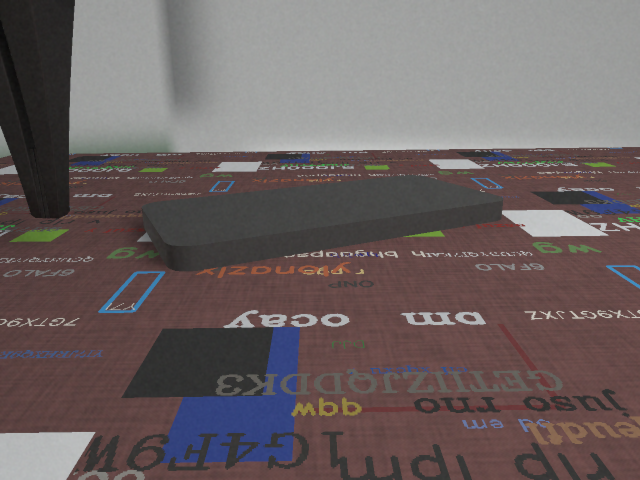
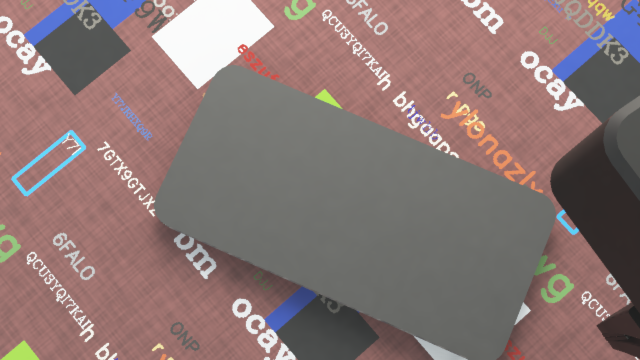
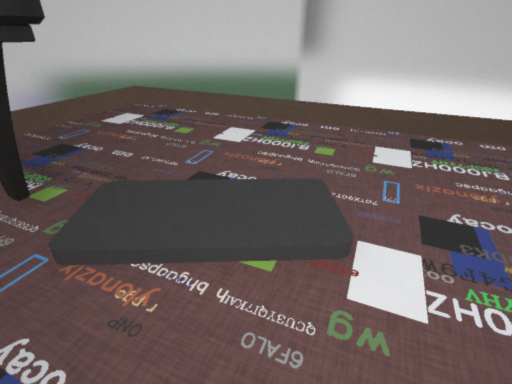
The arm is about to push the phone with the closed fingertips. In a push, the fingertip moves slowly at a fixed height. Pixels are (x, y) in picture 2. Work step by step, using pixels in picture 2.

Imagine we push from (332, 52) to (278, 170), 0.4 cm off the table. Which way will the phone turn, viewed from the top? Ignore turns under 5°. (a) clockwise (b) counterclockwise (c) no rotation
Center of mass: (354, 210)
Looking along the push, its line passes 3.7 cm right of the center of mass.
Pushing on the right turns it counterclockwise.
Answer: b
